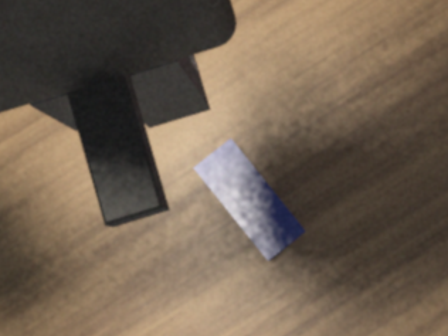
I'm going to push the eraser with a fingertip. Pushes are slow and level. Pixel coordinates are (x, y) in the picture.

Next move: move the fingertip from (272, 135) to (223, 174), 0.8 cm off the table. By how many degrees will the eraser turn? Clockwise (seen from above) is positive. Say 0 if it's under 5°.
-42
